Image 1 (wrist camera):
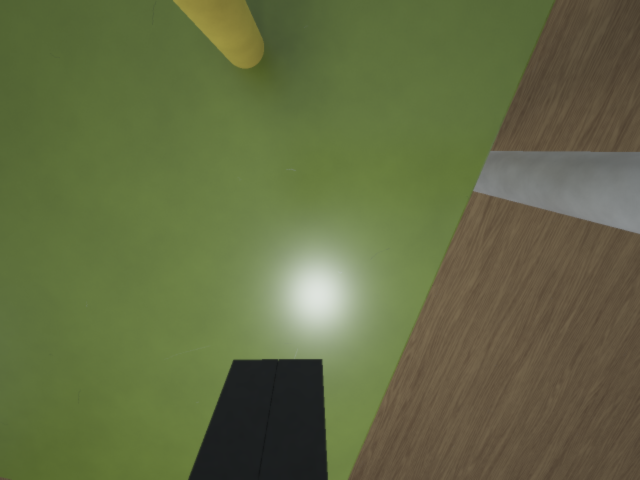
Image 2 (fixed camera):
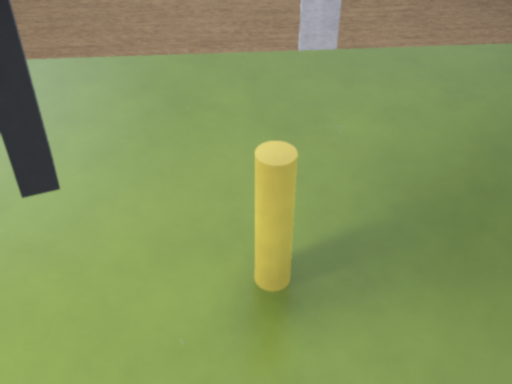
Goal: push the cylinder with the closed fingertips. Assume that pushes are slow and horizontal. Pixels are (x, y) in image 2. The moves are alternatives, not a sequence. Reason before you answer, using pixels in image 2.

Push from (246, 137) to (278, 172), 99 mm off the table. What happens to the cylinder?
Center of mass: (274, 221)
The push is 99 mm up, and the edge of the base is 13 mm past the center of mass.
Tipping takes table friction over about 0.1, and most tables have more.
Answer: It starts to tip over.

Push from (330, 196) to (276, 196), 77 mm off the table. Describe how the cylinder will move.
Center of mass: (274, 221)
The push is 77 mm up, and the edge of the base is 13 mm past the center of mass.
Tipping takes table friction over about 0.2, and most tables have more.
Answer: It starts to tip over.
